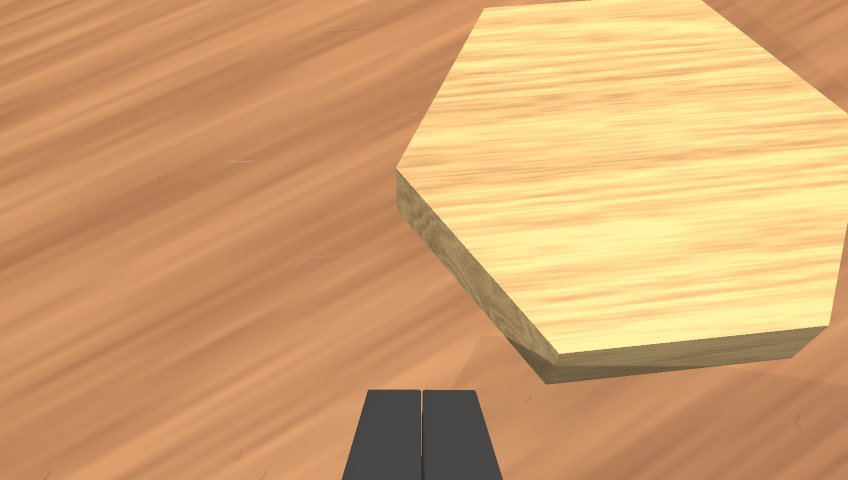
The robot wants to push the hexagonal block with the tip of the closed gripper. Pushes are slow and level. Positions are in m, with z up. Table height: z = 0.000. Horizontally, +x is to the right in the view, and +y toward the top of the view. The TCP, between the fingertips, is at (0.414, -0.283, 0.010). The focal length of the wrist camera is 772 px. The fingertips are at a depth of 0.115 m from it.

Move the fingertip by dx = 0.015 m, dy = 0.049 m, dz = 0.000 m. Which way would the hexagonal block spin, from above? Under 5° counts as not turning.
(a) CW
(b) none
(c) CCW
a

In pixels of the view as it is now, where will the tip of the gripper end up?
(504, 185)
